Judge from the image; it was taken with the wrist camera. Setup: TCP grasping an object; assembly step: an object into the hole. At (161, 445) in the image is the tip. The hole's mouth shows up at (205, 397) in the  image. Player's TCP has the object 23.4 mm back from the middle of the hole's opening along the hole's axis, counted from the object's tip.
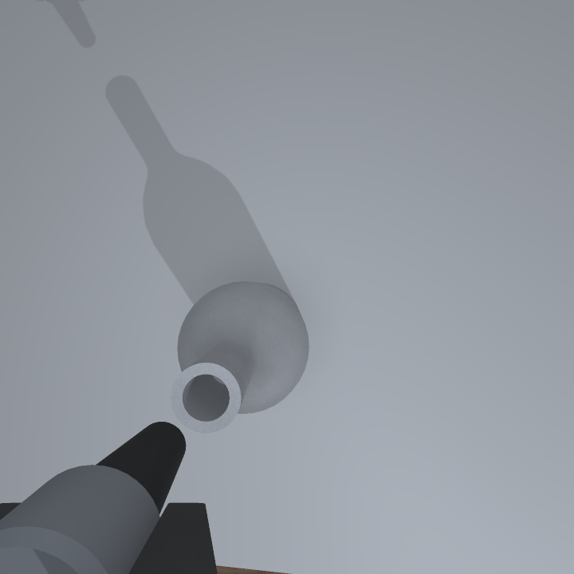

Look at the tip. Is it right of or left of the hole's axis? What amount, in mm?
2 mm left
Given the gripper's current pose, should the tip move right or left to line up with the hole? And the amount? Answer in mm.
2 mm right
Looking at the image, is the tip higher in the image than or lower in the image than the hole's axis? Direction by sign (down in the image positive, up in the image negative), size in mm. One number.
0
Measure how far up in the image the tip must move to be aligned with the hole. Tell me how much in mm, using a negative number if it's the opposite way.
0
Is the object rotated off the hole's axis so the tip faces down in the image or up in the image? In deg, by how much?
0°
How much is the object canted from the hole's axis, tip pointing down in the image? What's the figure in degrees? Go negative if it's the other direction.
0
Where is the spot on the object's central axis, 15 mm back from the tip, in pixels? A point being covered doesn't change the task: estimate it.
(116, 503)
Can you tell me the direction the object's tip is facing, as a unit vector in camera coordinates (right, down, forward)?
[0.00, 0.00, 1.00]
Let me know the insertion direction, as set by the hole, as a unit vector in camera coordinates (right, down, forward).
[0.01, 0.00, 1.00]
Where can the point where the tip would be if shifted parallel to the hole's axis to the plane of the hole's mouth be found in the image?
(198, 399)
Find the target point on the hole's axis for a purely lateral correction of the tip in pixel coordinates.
(171, 443)
